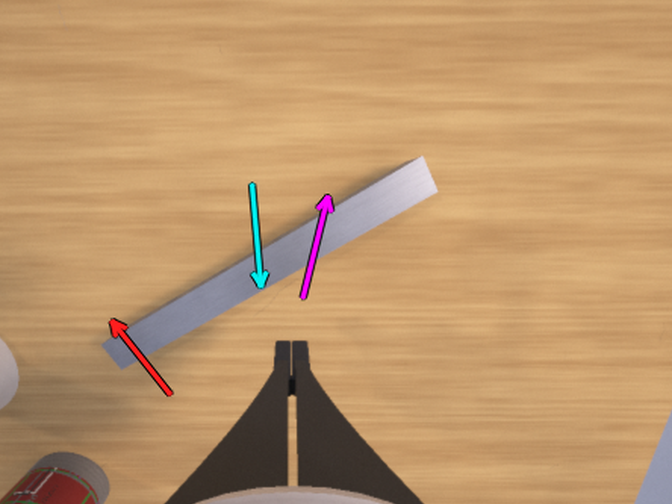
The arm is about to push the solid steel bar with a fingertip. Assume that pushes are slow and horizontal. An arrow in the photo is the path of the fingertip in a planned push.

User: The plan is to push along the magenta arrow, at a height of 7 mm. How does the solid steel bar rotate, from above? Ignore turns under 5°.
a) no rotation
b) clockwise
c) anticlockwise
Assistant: c
